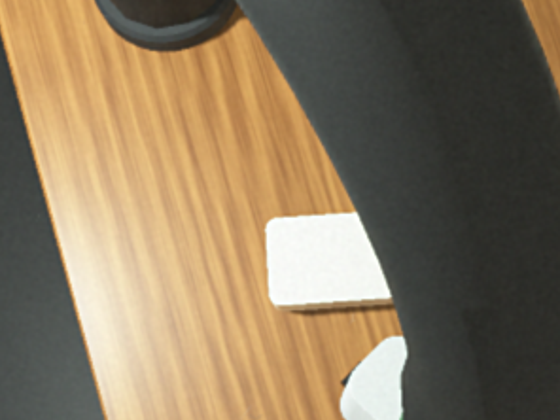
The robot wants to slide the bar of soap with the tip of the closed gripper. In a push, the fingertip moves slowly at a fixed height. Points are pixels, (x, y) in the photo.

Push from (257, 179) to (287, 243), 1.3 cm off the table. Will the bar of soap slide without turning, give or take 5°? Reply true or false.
false
